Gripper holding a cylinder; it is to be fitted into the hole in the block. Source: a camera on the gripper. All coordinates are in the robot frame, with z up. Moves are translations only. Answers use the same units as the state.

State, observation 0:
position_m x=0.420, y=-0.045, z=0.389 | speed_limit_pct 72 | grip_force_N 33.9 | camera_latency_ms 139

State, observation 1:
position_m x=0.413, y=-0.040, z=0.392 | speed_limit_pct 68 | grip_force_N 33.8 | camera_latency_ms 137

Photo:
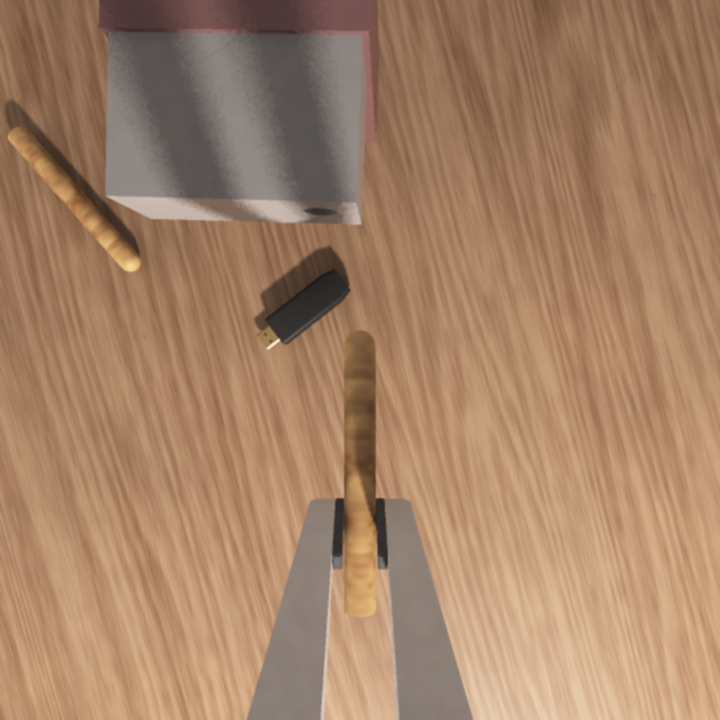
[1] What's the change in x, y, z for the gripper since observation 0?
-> x=-0.007, y=0.005, z=0.003
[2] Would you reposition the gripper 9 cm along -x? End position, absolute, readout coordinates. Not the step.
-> x=0.323, y=-0.040, z=0.392
